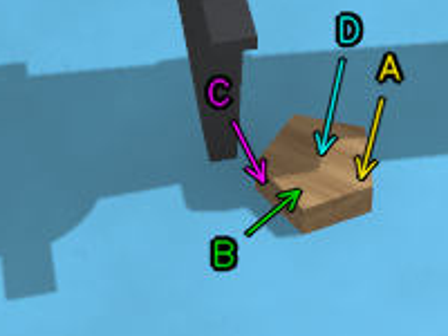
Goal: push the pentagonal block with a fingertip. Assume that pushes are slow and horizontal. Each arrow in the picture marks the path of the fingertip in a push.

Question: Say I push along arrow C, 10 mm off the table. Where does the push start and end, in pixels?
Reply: From [233, 122] to [263, 180]

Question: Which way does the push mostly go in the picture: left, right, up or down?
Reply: down

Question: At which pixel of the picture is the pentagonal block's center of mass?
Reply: [317, 172]

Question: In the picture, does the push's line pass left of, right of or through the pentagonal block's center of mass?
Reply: Left of it

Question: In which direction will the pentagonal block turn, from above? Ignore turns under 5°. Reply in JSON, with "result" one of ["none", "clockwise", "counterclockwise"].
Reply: {"result": "counterclockwise"}
